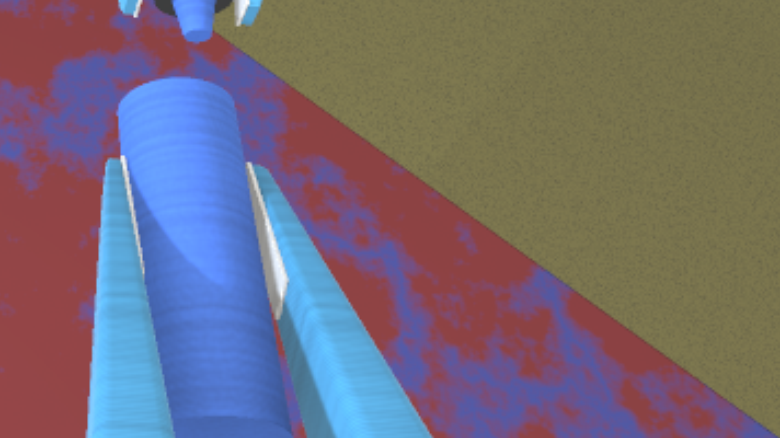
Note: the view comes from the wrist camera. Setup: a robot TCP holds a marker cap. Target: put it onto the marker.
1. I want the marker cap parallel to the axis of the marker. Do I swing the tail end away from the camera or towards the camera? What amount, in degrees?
Away, 8°
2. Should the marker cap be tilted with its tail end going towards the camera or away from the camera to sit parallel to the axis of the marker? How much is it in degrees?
Away, 8°
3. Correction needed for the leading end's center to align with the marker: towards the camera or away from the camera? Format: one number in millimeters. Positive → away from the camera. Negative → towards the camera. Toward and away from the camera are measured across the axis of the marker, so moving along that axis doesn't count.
-1.6
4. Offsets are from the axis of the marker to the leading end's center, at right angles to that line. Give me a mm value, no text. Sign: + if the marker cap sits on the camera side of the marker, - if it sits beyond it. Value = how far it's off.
-1.6
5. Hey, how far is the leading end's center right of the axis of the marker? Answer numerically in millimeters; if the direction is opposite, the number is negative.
-4.6
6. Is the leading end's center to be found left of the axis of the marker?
Yes
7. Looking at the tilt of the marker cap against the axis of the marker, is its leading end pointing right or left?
Left
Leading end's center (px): [175, 109]
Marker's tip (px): [197, 35]
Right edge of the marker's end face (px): [211, 34]
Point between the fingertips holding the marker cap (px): [182, 176]
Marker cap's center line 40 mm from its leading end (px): [209, 373]
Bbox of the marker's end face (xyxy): [184, 29, 211, 42]
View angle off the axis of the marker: 61°
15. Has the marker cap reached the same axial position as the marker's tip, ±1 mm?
No
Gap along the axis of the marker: 11.7 mm
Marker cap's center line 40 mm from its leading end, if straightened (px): [201, 386]
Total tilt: 8°
